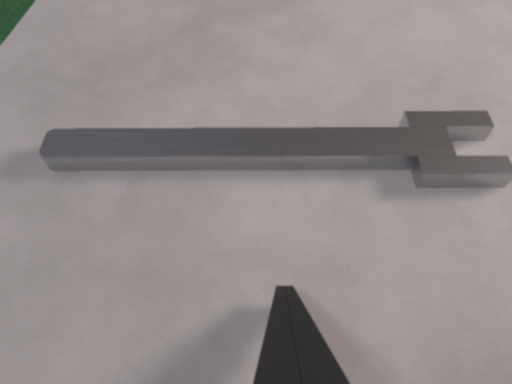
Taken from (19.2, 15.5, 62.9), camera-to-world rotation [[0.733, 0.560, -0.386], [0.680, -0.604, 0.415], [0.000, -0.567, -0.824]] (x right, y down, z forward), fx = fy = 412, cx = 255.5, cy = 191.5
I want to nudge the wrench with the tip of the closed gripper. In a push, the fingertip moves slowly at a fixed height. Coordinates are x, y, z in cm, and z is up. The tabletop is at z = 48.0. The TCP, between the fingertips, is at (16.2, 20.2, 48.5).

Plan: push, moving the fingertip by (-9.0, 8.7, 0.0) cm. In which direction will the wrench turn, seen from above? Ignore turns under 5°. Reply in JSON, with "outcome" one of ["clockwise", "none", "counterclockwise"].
{"outcome": "clockwise"}

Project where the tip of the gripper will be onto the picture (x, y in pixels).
(262, 68)

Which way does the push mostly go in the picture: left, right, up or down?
up

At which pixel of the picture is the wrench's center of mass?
(292, 148)

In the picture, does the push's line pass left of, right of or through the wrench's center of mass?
Left of it
